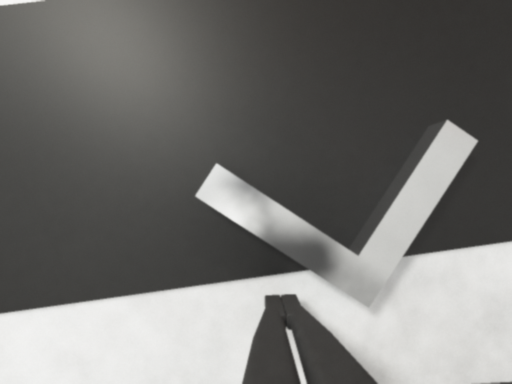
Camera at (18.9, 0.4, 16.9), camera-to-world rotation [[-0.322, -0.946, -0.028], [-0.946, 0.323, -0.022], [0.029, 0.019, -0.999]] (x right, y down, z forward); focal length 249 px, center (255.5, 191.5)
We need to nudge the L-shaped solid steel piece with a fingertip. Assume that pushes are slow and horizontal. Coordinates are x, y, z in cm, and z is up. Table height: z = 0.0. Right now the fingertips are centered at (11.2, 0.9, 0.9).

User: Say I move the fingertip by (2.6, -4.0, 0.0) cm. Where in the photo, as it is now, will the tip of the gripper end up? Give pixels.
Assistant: (325, 242)

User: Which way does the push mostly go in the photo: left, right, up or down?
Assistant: up

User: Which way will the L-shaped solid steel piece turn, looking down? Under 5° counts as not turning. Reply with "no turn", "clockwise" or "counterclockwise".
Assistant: no turn
